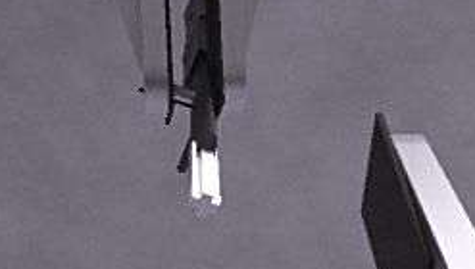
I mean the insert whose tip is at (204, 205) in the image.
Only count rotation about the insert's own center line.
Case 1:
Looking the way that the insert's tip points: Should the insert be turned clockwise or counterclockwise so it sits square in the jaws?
Clockwise

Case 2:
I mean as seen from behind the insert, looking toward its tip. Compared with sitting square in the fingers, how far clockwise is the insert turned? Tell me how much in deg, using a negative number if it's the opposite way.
-20
